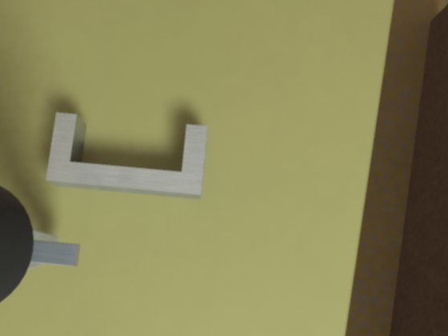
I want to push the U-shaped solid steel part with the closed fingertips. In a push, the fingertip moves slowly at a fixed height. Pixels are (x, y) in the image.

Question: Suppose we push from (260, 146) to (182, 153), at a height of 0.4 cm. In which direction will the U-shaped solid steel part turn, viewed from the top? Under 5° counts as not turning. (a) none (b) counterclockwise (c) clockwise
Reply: a
